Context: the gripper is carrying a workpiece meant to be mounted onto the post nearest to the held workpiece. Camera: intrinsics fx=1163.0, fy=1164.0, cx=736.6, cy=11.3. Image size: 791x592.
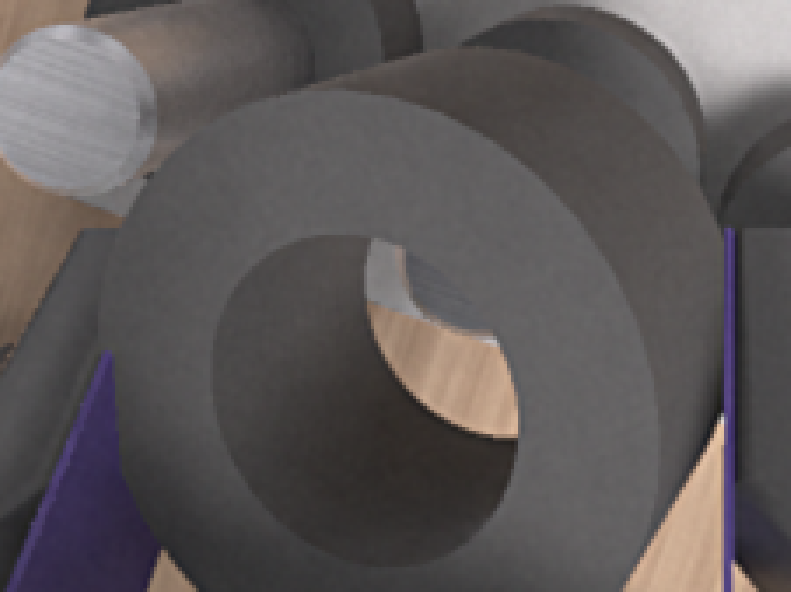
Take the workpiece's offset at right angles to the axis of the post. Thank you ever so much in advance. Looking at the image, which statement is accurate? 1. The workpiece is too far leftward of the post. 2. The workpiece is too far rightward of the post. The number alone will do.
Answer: 2

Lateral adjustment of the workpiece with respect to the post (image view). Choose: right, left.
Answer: Left

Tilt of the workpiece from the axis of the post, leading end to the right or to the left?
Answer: right

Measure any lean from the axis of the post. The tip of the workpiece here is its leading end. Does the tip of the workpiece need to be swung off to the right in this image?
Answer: No.

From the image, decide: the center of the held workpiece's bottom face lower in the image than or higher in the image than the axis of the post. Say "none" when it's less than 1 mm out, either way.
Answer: higher

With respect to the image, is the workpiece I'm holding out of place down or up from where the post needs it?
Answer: up

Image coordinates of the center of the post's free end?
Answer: (479, 258)

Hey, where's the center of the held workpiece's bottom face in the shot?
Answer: (490, 301)

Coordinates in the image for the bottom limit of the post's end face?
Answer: (480, 331)

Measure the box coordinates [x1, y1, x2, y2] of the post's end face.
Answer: [404, 184, 554, 331]

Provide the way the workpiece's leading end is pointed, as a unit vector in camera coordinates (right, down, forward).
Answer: [0.26, -0.12, 0.96]

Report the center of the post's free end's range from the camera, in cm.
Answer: 13.6 cm

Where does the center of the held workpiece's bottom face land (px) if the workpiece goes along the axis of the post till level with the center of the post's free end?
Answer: (550, 211)

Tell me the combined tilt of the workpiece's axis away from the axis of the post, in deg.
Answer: 13.9°
